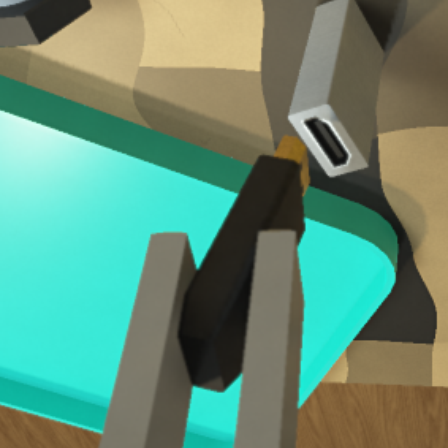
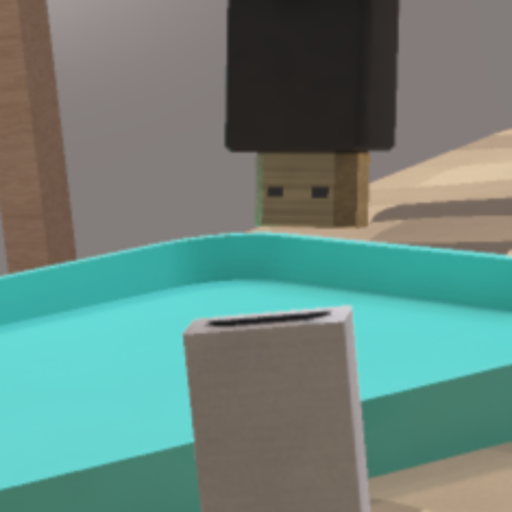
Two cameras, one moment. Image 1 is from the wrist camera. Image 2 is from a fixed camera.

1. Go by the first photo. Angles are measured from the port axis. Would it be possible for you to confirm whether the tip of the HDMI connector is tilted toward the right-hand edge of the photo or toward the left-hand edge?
It is tilted toward the right-hand edge.
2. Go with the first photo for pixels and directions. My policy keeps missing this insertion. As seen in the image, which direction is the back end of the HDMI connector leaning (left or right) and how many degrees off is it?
Left, 9 degrees
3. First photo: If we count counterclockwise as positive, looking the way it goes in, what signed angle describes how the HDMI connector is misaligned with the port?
-25°
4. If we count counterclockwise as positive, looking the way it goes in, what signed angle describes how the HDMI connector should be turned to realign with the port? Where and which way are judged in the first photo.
25°
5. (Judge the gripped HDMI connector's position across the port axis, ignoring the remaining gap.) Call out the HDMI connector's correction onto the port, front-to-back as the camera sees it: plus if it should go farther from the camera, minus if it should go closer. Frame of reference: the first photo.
+3 mm
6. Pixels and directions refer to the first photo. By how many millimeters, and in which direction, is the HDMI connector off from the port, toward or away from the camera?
3 mm toward the camera
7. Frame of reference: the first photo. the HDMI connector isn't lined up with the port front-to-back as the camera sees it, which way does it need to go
back, away from the camera
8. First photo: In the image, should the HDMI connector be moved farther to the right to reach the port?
Yes
